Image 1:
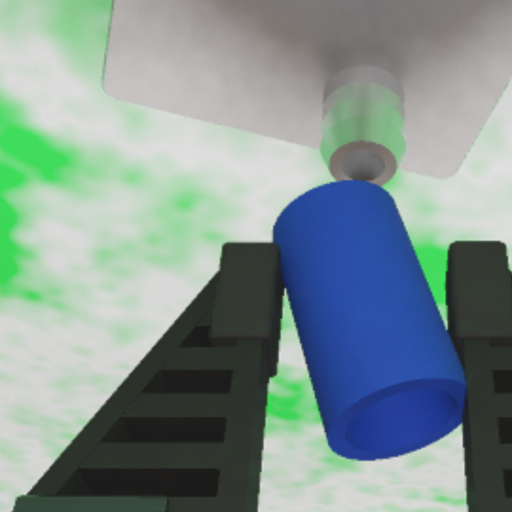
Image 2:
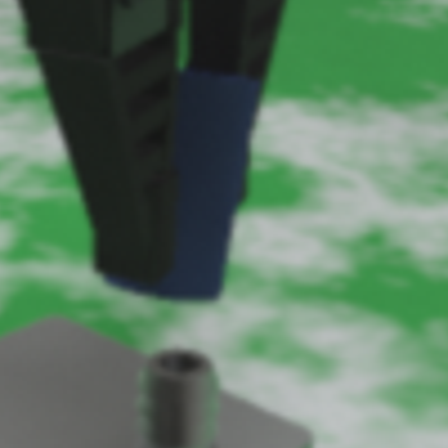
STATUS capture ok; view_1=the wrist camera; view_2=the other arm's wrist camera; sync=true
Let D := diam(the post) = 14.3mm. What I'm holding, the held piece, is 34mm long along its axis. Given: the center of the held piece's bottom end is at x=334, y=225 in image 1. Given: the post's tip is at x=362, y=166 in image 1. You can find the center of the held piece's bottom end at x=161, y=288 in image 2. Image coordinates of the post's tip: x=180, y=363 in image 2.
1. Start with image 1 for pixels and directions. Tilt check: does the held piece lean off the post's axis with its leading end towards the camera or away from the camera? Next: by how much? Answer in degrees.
0°

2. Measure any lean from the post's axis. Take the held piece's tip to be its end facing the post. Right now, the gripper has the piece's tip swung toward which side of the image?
Left

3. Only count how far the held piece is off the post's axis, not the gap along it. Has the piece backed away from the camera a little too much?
No

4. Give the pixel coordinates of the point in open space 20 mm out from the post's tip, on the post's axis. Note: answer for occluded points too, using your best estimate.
x=361, y=261

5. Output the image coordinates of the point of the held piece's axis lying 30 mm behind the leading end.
x=392, y=394

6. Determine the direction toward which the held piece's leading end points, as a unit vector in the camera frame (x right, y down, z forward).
[-0.26, -0.75, 0.61]

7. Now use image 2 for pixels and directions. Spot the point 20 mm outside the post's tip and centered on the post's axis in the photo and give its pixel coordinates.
x=185, y=253

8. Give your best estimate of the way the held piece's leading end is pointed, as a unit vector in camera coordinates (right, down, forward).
[-0.15, 0.95, 0.29]

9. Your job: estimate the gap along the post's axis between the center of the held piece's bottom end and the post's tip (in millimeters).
15 mm

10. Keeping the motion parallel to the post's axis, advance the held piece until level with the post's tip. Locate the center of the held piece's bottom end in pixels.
x=158, y=370

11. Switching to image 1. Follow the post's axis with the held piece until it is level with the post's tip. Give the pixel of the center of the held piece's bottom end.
x=337, y=156
